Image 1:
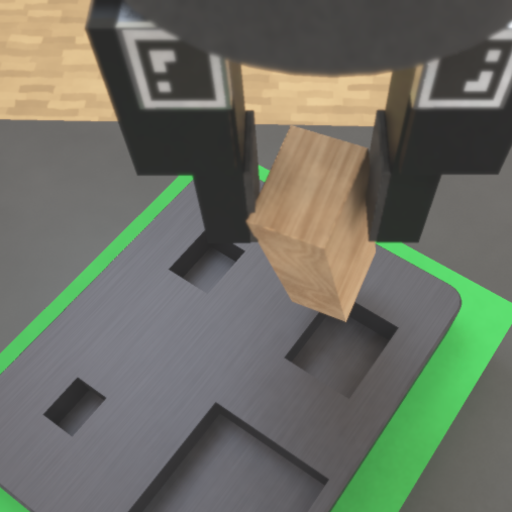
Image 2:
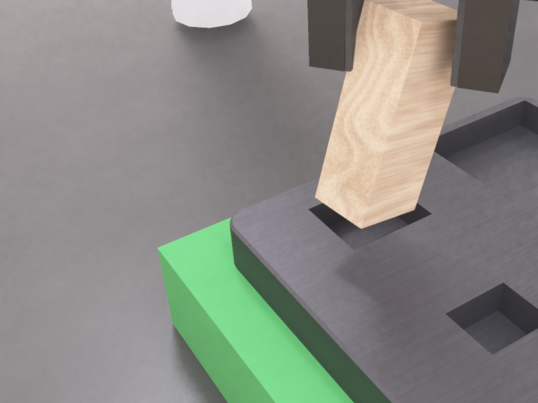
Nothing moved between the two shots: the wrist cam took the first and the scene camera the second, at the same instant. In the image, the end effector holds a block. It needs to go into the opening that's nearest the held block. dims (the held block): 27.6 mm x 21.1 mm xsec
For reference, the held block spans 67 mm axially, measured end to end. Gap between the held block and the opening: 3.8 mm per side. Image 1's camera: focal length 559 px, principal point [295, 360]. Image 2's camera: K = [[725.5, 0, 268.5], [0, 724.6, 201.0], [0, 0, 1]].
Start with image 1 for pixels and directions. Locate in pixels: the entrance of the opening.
[342, 342]
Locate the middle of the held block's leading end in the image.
[333, 277]
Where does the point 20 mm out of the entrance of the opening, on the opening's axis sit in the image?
[346, 316]
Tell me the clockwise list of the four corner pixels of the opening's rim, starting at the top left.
[335, 290], [398, 327], [349, 399], [283, 357]
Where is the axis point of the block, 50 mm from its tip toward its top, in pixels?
[315, 215]
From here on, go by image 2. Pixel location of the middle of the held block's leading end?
[365, 204]
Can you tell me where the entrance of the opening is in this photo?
[369, 211]
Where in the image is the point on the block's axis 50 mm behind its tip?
[406, 63]
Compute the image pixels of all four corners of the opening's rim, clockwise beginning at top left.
[308, 209], [382, 177], [432, 214], [354, 250]
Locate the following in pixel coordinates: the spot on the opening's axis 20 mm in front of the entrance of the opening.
[370, 167]
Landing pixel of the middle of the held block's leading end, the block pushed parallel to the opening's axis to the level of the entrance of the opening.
[364, 243]
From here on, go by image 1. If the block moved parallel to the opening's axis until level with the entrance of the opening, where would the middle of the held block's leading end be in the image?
[330, 301]
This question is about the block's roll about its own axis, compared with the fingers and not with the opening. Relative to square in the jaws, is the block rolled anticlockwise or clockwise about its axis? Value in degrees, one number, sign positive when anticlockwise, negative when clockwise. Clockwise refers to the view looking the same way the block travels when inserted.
-24
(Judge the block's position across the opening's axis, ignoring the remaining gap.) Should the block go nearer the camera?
Yes
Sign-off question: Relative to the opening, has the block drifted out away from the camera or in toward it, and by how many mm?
Out away from the camera, 16.9 mm
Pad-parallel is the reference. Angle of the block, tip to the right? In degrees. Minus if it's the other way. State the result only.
10
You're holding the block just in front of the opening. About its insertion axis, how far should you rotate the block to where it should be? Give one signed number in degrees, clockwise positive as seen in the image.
+10°
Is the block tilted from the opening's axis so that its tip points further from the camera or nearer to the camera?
Further
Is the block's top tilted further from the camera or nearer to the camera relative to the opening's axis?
Nearer
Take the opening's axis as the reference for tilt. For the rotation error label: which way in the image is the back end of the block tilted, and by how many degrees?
Left, 8°
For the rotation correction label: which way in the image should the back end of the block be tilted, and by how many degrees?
Right, 8°
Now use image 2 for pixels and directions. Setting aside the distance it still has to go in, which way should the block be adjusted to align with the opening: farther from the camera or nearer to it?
Farther
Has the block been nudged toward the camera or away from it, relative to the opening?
Toward it
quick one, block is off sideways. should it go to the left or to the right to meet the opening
to the right
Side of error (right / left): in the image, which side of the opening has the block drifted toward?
Left
